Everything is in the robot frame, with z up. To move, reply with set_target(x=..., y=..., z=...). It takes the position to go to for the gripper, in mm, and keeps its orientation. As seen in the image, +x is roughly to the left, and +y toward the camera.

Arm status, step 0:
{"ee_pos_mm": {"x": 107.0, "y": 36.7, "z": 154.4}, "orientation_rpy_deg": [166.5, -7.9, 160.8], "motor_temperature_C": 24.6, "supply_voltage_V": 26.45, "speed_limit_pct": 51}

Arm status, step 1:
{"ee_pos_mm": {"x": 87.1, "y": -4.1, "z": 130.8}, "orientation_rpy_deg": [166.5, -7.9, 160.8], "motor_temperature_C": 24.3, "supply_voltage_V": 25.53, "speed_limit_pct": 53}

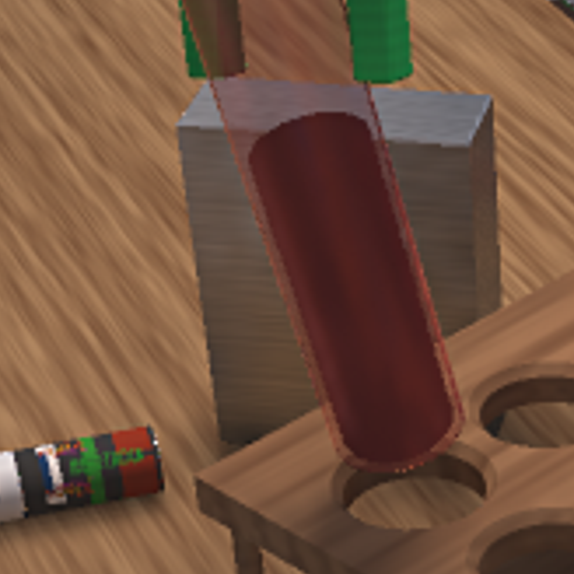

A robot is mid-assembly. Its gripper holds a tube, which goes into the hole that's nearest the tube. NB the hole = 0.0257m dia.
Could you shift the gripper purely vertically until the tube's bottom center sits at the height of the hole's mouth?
set_target(x=87.1, y=-4.1, z=122.9)
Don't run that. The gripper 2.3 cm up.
set_target(x=87.1, y=-4.1, z=153.8)
